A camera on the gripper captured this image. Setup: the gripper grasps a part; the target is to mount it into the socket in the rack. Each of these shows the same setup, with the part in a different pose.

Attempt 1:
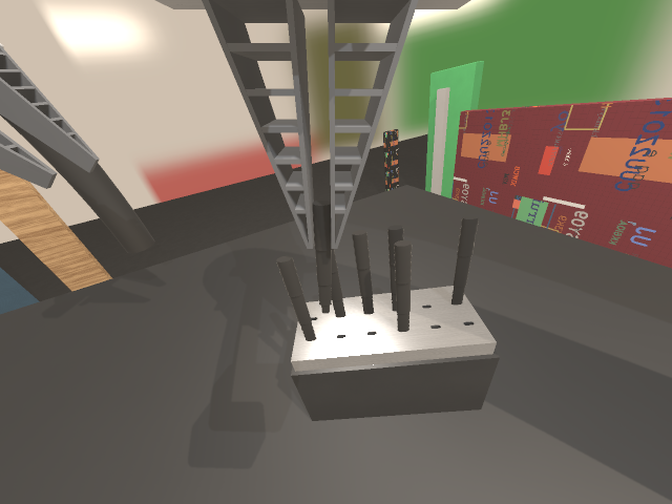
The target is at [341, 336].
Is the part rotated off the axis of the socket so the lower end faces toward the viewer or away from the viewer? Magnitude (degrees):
Away, 5°
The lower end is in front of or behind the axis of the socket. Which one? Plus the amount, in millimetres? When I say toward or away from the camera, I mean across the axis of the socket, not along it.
Behind, 4 mm

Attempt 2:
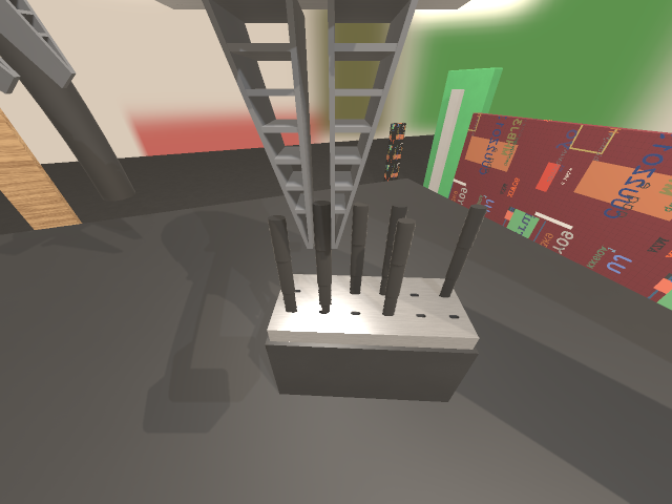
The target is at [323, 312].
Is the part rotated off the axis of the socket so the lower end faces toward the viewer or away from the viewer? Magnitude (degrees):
0°
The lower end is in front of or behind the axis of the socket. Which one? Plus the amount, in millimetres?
In front, 1 mm
